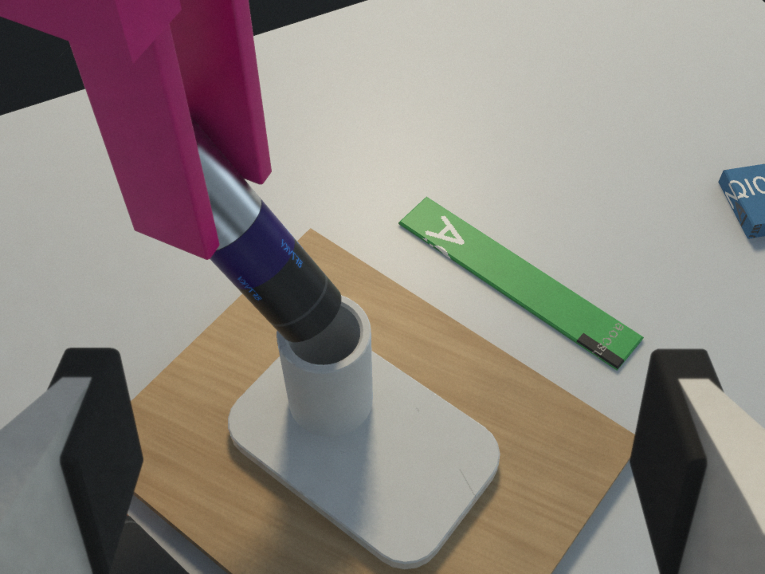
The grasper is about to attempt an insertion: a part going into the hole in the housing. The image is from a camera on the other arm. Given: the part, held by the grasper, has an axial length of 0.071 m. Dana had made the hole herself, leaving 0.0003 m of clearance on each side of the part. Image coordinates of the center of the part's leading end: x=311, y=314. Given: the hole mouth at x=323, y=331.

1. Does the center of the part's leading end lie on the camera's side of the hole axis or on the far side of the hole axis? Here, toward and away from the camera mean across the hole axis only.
Far side
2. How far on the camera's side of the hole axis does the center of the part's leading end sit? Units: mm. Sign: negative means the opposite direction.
-2.2
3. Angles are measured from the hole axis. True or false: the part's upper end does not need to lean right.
false
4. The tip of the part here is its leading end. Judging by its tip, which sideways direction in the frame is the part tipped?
Right
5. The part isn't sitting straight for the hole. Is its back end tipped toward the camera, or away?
Away
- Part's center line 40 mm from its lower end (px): x=228, y=220
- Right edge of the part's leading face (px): x=342, y=297
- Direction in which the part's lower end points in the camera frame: [0.51, 0.64, 0.57]
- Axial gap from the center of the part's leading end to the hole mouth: 6.5 mm
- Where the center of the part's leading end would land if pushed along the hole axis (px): x=313, y=326
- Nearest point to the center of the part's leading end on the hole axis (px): x=322, y=319
